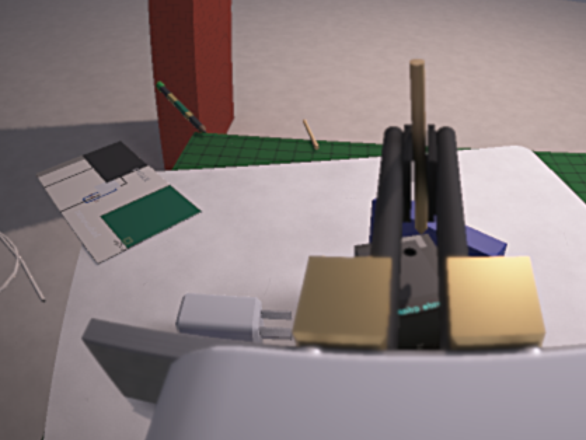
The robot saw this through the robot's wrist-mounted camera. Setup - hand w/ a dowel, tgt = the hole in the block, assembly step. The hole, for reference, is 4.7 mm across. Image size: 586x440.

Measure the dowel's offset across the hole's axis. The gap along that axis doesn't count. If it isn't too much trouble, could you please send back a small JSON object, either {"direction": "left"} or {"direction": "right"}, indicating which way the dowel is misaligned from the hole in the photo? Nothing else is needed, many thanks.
{"direction": "right"}
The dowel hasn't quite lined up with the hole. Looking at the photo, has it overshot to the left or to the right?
It has overshot to the right.
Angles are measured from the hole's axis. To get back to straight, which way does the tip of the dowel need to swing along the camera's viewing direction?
Toward the camera
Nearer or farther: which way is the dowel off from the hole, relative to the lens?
Nearer
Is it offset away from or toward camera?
Toward
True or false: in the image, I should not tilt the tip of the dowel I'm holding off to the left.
False
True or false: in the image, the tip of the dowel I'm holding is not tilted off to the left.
True
